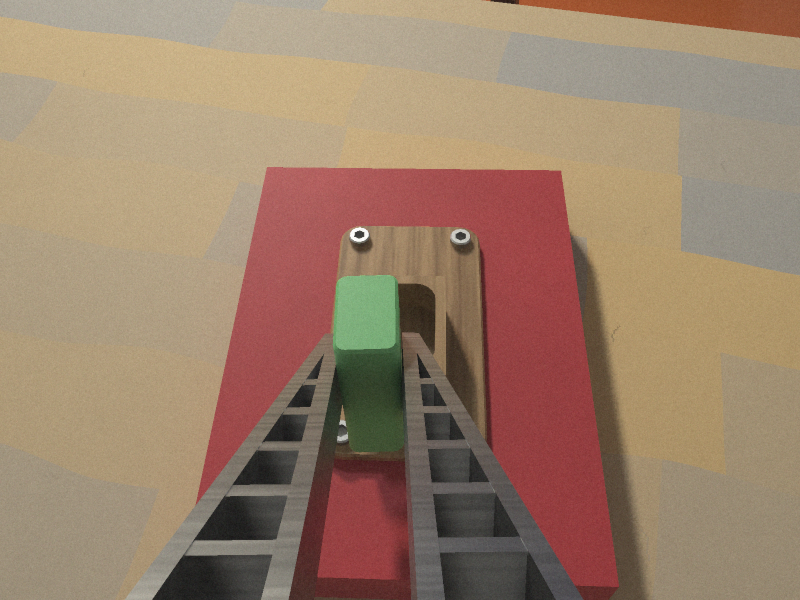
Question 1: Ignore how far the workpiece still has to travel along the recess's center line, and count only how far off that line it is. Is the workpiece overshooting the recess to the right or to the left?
left

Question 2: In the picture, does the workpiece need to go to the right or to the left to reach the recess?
It needs to go to the right.

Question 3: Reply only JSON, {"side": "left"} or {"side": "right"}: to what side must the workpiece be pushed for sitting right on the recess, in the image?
{"side": "right"}

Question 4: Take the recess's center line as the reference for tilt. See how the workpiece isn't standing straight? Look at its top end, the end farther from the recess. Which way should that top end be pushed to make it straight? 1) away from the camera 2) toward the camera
2

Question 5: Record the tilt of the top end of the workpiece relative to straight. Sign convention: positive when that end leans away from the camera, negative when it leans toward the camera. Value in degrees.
4°

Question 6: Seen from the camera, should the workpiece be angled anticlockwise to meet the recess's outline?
No

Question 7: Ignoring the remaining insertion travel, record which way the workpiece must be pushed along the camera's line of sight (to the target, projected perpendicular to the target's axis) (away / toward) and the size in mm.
Away, 25.4 mm

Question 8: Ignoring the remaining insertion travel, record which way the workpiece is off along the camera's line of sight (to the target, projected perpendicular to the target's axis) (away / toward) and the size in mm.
Toward, 25.4 mm
